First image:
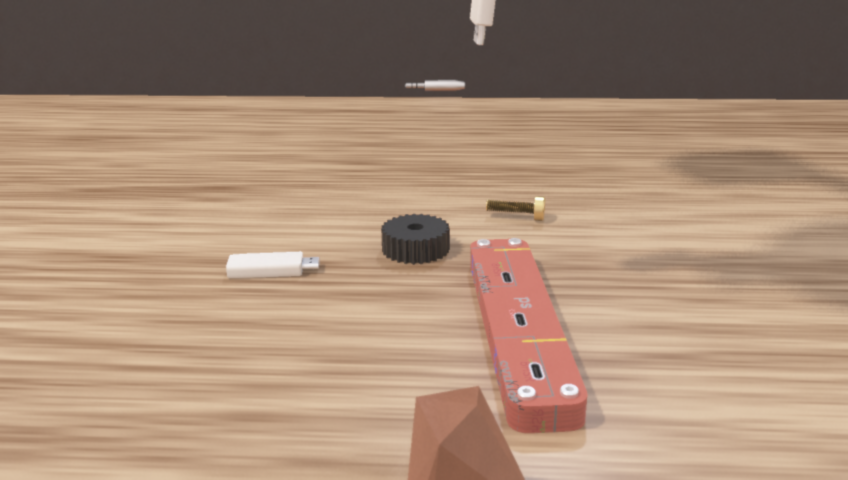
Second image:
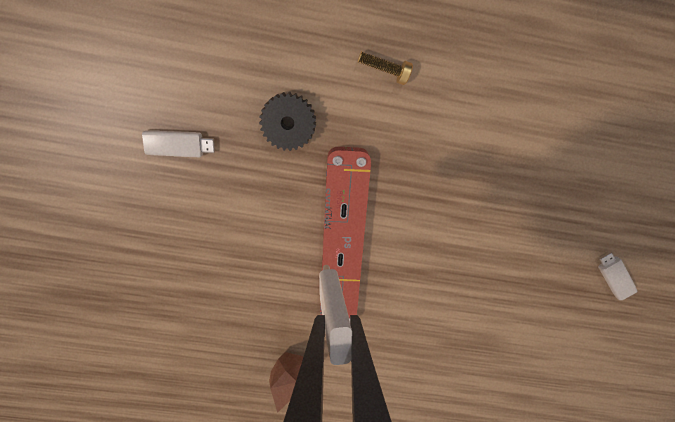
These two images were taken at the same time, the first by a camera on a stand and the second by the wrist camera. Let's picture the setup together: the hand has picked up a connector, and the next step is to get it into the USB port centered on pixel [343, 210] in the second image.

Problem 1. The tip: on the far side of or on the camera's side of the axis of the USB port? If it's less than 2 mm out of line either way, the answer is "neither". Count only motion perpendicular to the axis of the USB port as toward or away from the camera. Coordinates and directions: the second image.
camera's side
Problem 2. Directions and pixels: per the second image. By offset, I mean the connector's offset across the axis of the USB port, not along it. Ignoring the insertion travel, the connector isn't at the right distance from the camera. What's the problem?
It's too close to the camera.
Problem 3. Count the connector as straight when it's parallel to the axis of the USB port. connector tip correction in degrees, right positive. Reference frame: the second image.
6
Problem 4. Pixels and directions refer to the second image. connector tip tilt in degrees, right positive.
-6
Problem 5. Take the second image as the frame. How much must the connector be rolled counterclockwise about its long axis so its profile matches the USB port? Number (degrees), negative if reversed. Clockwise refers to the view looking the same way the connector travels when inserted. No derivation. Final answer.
-3
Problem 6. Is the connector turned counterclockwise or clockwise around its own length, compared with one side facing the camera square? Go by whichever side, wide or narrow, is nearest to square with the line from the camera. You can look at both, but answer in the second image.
clockwise
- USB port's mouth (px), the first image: (506, 277)
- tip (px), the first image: (478, 42)
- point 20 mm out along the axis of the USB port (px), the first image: (508, 229)
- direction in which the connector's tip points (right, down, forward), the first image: [-0.10, 0.91, 0.40]
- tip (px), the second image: (326, 274)
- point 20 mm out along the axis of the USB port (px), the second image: (345, 225)
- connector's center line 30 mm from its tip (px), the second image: (337, 329)
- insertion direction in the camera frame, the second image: [-0.03, -0.38, 0.92]
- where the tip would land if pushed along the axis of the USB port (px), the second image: (326, 192)
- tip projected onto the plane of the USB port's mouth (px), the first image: (475, 266)
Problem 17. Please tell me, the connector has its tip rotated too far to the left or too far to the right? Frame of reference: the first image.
Too far to the left.
